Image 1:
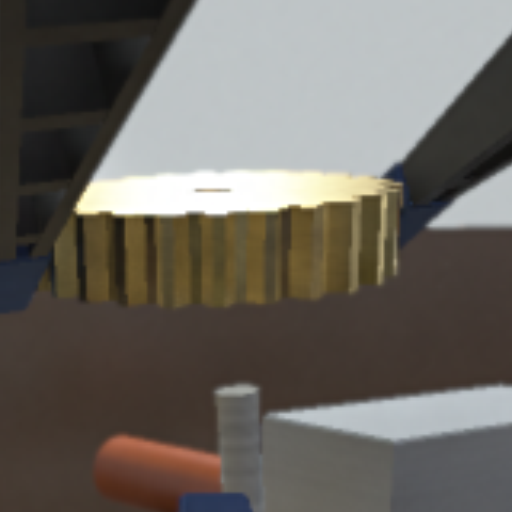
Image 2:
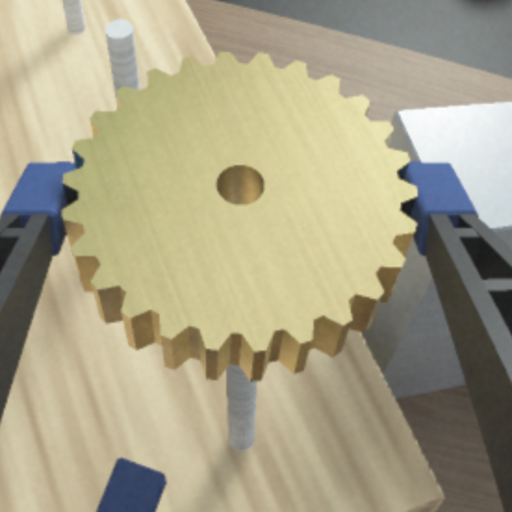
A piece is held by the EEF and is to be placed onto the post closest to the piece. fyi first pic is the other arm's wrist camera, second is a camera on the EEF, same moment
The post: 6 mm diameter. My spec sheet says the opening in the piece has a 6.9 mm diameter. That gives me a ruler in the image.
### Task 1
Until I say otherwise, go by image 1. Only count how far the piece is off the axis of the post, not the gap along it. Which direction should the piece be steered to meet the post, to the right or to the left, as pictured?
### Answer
It should be steered to the right.
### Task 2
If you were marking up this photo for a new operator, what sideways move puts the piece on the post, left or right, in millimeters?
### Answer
Right, 2.8 mm
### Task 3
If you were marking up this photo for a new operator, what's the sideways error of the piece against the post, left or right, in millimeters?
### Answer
Left, 2.8 mm
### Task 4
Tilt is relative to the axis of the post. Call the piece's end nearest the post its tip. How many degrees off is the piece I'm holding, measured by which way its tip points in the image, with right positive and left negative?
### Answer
-3°
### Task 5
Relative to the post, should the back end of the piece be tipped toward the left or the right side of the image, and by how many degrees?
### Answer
Toward the left side, 3 degrees
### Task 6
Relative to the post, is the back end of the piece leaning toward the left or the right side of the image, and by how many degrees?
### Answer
Toward the right side, 3 degrees
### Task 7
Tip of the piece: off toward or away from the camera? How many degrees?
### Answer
Away, 3°
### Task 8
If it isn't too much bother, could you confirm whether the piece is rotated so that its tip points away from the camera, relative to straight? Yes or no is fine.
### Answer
Yes
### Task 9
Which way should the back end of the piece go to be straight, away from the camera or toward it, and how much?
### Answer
Away from the camera, 3 degrees.
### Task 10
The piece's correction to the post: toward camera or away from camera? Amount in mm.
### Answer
Toward camera, 4.5 mm.
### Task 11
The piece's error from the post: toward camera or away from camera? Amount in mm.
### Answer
Away from camera, 4.5 mm.
